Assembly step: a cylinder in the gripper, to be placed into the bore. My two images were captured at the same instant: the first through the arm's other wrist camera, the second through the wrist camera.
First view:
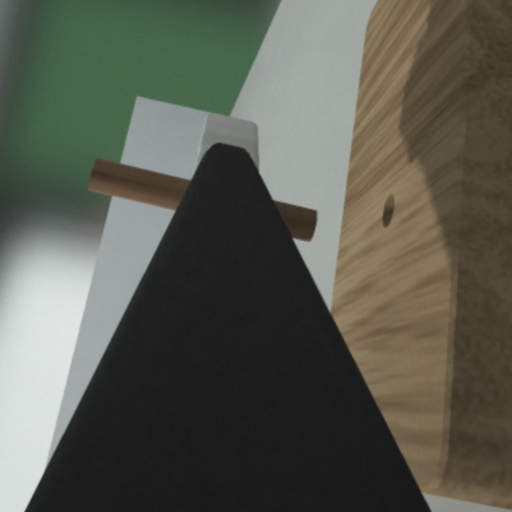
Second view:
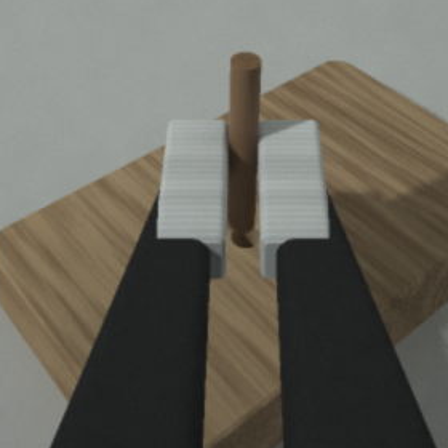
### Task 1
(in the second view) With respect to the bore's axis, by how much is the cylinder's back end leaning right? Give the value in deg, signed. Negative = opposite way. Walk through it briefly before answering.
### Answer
Leading end at [241, 223]
20 mm back along its center line: [244, 117]
If it were straight, that would be at [240, 116]
The difference has a component of 3.3 px right
At about 7.04 px/mm, that's 3.3 / 7.04 = 0.5 mm
Its back end leans asin(0.5 / 20) = 1° that way, so its leading end points left
So: +1
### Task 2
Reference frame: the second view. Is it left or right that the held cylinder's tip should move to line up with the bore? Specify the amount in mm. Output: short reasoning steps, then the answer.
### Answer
Leading end at [241, 223], bore at [245, 236]
Gap along the axis ≈ 12.1 mm
Pushed straight in, it lands at [241, 280]
Its miss has a component of 4.8 px left
Scale that way ≈ 6.14 px/mm
Offset = 4.8 / 6.14 = 0.8 mm
So: right, 0.8 mm
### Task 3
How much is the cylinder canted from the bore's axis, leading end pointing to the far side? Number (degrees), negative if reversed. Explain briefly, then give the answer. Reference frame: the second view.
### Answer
If it were straight, the cylinder would be seen about 45° from end-on
It's seen about 45° from end-on
Its back end leans 45 - 45 = 0°
So: 0
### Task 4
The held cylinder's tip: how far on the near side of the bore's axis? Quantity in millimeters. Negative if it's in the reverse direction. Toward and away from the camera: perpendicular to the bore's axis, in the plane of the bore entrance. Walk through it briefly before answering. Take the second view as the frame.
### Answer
The second view: leading end at [241, 223], bore at [245, 236]
The first view: leading end at [312, 226], bore at [388, 210]
Let g be the gap along the axis, d the offset away from the second view's camera, and s the offset to the right in the second view
s ≈ -0.8 mm
In the second view it looks 1.9 mm out along the axis: 0.7 g + 0.71 d = 1.9
In the first view it looks 9.2 mm out along the axis: 0.96 g + 0.26 d - 0.11 s = 9.2
Solving: g = 12.0 mm, d = -9.1 mm
So: +9.1
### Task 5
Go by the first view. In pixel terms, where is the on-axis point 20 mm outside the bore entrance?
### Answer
[255, 181]
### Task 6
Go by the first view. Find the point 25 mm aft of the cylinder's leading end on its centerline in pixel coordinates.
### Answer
[127, 182]
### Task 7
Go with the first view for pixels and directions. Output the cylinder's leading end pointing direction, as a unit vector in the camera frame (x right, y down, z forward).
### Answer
[0.97, 0.24, 0.07]
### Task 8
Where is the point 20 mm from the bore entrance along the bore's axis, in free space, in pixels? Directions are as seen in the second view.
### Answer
[246, 141]
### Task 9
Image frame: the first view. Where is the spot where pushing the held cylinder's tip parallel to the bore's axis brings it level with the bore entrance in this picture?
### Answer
[400, 244]
